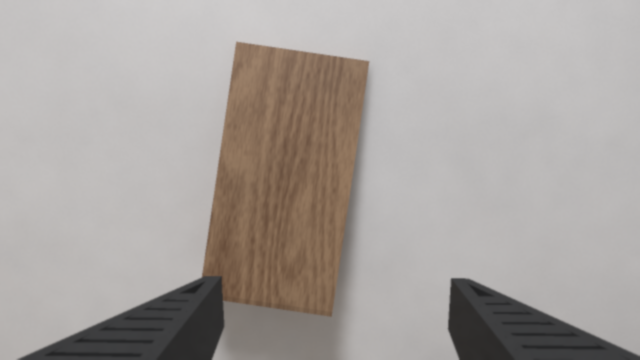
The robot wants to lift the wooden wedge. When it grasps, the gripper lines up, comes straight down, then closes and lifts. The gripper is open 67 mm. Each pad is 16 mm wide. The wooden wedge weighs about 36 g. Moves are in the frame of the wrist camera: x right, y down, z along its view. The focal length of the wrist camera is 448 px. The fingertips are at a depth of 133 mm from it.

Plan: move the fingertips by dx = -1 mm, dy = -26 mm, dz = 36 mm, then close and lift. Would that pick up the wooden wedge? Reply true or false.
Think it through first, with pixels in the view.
Open fingertips: (240, 208) and (418, 209)
Their height above the table: 11 mm
Way in: a finger hits the wooden wedge at (224, 234).
Answer: false
